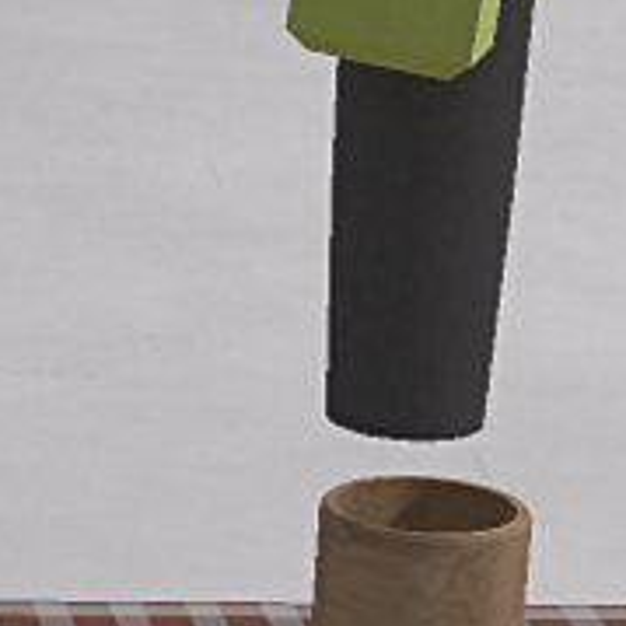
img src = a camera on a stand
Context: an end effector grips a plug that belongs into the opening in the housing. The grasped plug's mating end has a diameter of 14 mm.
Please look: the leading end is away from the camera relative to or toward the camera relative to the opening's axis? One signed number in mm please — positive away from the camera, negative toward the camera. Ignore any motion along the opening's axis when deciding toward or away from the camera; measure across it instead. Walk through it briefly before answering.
Leading end at (404, 418), opening at (426, 505)
Gap along the axis ≈ 7.5 mm
Pushed straight in, it lands at (397, 510)
Its miss has a component of 7.4 px toward the camera
Scale that way ≈ 3.78 px/mm
Offset = 7.4 / 3.78 = 2.0 mm
Final answer: -2.0
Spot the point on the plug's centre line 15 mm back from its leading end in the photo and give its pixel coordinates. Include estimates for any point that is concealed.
(419, 231)
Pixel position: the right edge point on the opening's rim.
(518, 512)
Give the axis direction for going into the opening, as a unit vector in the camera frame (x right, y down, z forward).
[-0.05, 0.95, 0.32]
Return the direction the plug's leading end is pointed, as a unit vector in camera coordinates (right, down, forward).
[-0.05, 0.95, 0.32]
